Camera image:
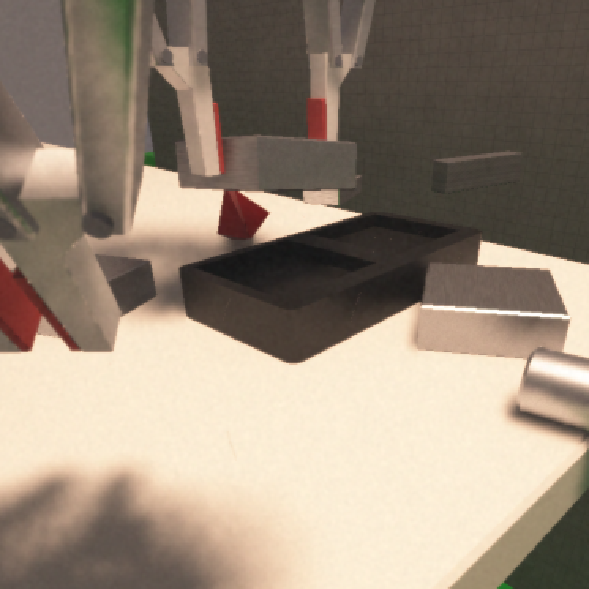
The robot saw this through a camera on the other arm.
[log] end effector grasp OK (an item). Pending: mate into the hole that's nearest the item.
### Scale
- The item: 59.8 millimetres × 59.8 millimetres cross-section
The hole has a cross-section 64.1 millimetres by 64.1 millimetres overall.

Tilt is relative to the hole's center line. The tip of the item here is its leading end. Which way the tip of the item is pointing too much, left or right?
It points too much to the left.
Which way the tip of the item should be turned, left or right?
It should be turned to the right.
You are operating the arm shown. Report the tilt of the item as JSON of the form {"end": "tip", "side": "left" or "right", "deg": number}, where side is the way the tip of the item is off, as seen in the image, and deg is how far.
{"end": "tip", "side": "left", "deg": 2}
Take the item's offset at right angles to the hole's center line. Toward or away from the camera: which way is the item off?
Away from the camera
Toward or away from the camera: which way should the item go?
Toward the camera
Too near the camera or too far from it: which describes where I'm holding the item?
Too far from it.
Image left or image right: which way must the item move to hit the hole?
Image right
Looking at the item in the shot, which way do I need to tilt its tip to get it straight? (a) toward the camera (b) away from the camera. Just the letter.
b
